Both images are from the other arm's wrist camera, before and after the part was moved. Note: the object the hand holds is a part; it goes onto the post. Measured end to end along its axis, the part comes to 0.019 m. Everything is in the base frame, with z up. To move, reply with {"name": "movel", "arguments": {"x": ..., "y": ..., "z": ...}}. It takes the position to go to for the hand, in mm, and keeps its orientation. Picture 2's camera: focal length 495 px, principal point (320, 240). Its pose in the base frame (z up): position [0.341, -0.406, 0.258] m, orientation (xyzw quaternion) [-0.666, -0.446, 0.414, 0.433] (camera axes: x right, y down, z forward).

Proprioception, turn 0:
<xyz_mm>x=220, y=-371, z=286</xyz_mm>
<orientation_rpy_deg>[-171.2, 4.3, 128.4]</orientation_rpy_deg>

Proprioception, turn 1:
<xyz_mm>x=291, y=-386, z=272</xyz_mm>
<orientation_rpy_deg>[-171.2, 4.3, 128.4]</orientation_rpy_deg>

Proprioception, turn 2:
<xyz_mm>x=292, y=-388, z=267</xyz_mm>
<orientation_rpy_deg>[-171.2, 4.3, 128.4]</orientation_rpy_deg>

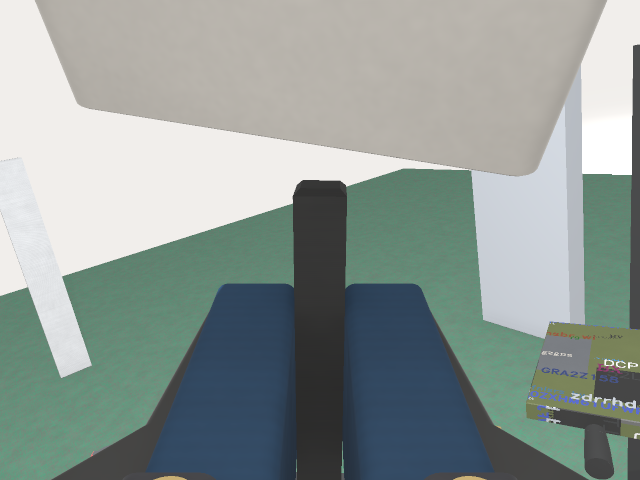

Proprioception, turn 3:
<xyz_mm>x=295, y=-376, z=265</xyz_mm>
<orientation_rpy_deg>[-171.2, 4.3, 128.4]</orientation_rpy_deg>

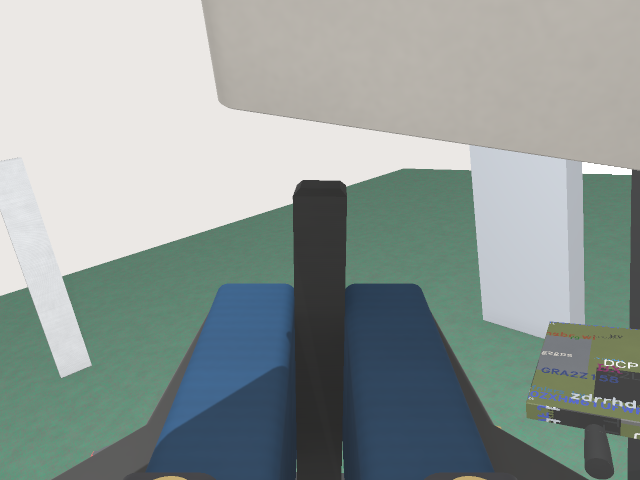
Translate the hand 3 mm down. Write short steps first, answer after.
Now at x=295, y=-376, z=265
Move by x=0, y=0, z=-3
x: 295 + 0 = 295
y: -376 + 0 = -376
z: 265 - 3 = 262
Answer: {"name": "movel", "arguments": {"x": 295, "y": -376, "z": 262}}

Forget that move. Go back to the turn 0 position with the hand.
{"name": "movel", "arguments": {"x": 220, "y": -371, "z": 286}}
